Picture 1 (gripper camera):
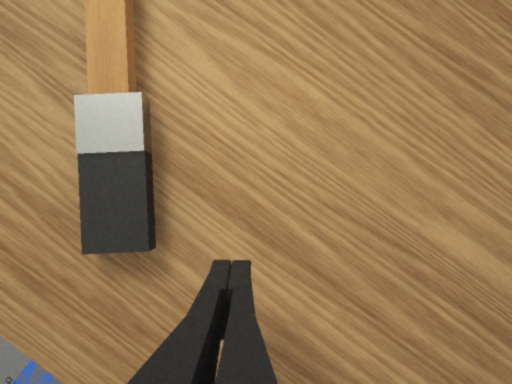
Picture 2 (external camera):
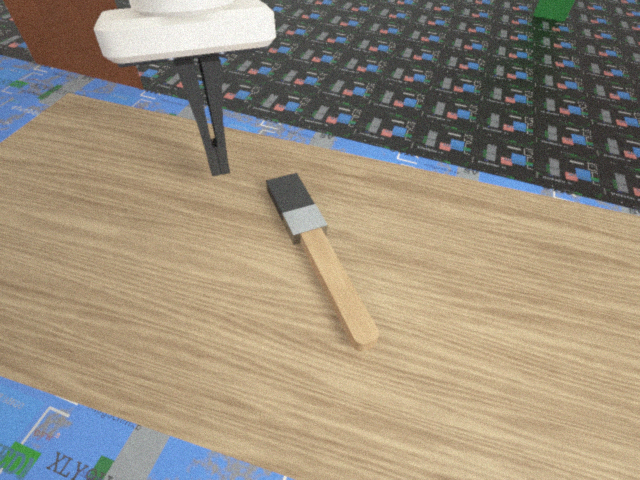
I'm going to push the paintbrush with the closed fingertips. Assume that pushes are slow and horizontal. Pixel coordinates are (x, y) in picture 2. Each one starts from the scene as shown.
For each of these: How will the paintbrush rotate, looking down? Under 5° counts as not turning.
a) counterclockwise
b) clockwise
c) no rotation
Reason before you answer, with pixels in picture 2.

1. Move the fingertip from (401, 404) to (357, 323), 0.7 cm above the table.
Center of mass: (313, 241)
The line of the push goes through the center of mass.
That leaves almost no lever to turn it.
Answer: c

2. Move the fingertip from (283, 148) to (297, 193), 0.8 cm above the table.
Center of mass: (313, 241)
Looking along the push, its line passes 0.2 cm right of the center of mass.
That leaves almost no lever to turn it.
Answer: c
